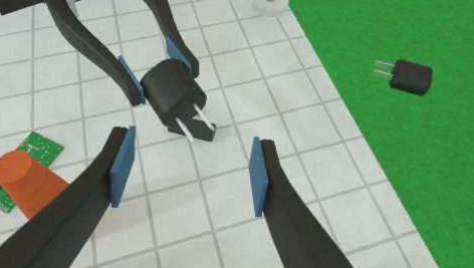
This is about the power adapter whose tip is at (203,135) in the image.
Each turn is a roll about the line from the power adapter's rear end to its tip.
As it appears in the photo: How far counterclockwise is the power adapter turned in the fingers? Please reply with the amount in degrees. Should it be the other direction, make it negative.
23.5
